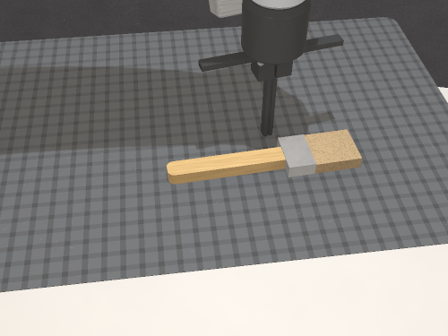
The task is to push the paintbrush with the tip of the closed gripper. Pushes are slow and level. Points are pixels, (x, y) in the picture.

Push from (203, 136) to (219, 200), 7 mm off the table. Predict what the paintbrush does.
It slides, and turns counterclockwise by about 30° (seen from above).
